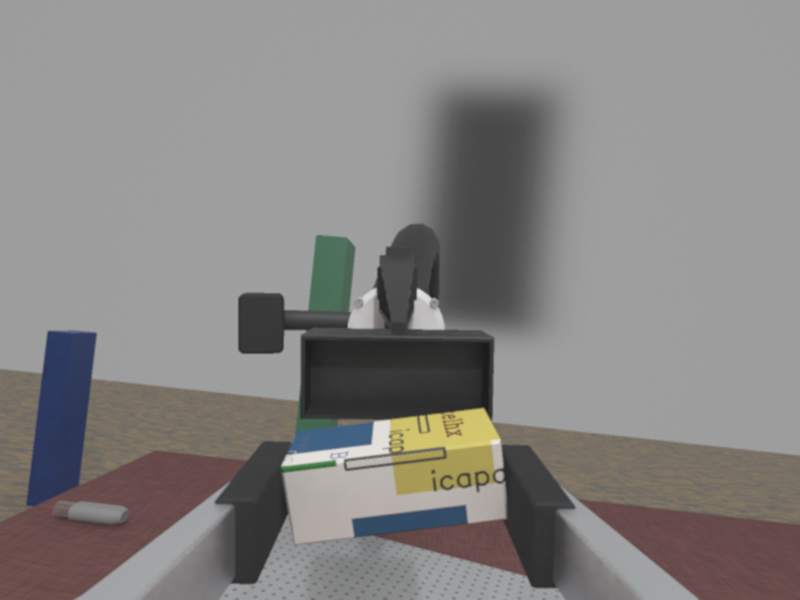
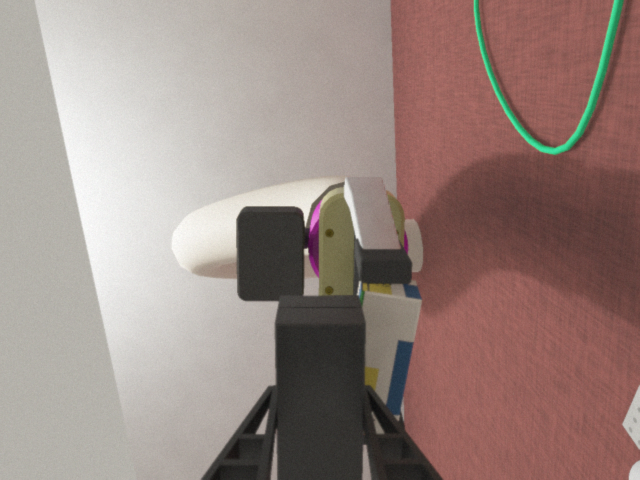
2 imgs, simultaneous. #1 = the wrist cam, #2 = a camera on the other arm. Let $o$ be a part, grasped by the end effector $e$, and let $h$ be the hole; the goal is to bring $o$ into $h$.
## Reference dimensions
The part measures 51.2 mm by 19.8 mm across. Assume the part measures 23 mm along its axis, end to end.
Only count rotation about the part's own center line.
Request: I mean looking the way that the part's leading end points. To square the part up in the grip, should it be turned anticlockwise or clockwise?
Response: clockwise

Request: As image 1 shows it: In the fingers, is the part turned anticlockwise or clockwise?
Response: anticlockwise
